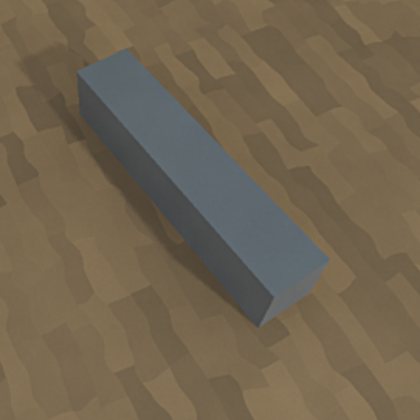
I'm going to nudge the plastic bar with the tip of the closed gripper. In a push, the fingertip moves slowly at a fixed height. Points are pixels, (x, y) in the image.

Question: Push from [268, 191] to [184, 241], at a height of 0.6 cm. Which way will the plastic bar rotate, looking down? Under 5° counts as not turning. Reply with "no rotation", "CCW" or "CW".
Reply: CW
